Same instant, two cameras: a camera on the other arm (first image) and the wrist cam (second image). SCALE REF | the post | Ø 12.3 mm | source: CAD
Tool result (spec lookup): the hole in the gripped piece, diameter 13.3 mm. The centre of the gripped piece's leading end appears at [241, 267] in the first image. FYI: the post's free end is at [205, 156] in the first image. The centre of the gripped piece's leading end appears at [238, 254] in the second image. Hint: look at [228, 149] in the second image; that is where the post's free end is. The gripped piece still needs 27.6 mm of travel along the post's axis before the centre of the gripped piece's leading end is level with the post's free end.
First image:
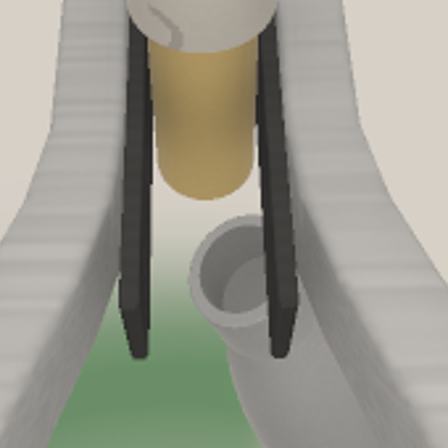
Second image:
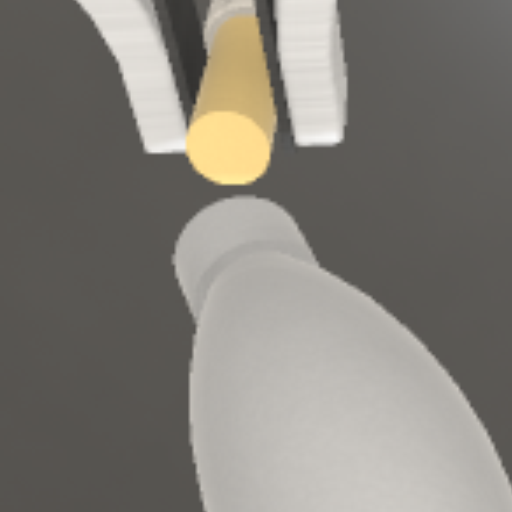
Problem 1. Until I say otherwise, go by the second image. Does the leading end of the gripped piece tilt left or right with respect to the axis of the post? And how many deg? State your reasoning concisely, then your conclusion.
Leading end at [238, 254]
30 mm back along its center line: [303, 387]
If it were straight, that would be at [208, 409]
The difference has a component of 87.9 px right
At about 8.82 px/mm, that's 87.9 / 8.82 = 10.0 mm
Its tail end leans asin(10.0 / 30) = 19° that way, so its leading end points left
Answer: left, 19 deg
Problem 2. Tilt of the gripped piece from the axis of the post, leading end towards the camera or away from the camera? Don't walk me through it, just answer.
away
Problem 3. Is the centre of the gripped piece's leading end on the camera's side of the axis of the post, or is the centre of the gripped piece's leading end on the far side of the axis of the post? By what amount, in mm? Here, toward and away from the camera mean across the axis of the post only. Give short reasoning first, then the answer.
The second image: leading end at [238, 254], post at [228, 149]
The first image: leading end at [241, 267], post at [205, 156]
Let g be the gap along the axis, d the offset away from the second image's camera, and s the offset to the right in the second image
s ≈ 4.3 mm
In the second image it looks 12.6 mm out along the axis: 0.54 g + 0.84 d - 0.02 s = 12.6
In the first image it looks 15.8 mm out along the axis: 0.54 g - 0.79 d - 0.29 s = 15.8
Solving: g = 27.7 mm, d = -2.7 mm
Answer: camera's side, 2.7 mm
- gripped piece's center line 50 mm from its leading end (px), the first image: [341, 401]
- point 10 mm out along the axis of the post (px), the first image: [206, 198]
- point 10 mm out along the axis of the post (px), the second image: [219, 187]
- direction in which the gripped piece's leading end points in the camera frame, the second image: [-0.35, -0.65, 0.67]
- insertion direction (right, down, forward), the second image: [0.01, -0.74, 0.68]
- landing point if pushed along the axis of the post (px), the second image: [260, 142]
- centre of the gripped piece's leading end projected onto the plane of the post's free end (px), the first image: [244, 161]
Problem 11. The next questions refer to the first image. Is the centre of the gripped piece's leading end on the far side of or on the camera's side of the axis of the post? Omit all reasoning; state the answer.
camera's side
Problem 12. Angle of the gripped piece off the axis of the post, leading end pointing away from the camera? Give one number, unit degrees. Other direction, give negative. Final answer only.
1
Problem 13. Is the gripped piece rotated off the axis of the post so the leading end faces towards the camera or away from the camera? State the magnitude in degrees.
away, 1 deg
